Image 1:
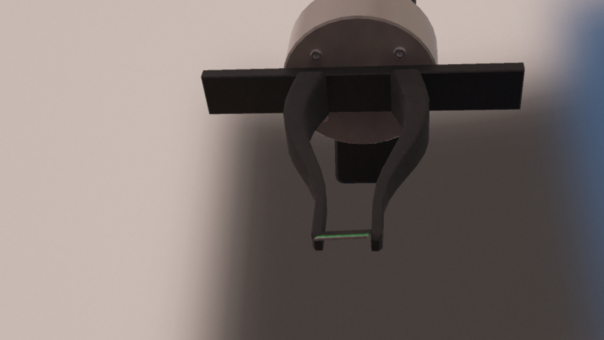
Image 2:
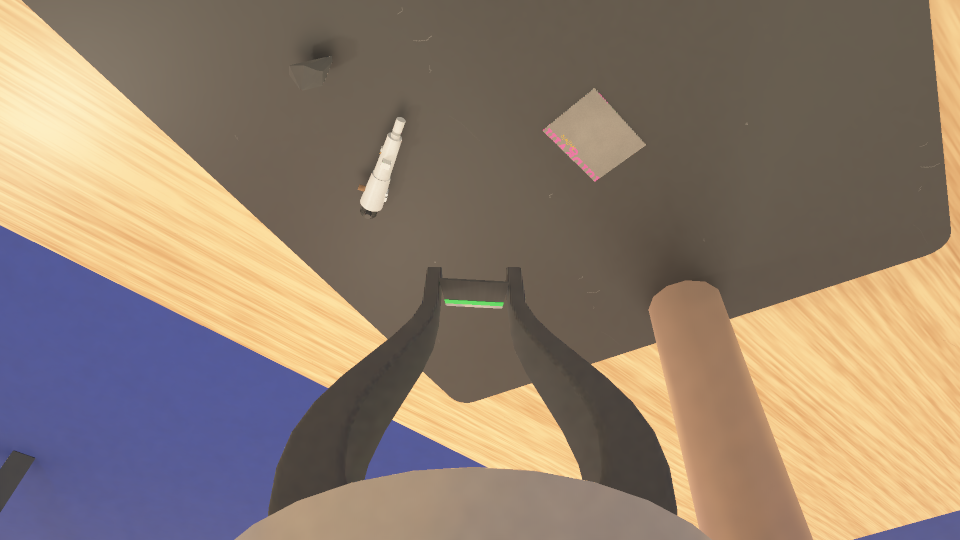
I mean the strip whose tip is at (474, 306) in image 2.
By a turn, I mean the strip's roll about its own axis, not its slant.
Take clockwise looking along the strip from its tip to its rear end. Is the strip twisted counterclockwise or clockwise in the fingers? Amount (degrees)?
3° counterclockwise
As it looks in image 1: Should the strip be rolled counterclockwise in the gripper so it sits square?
No
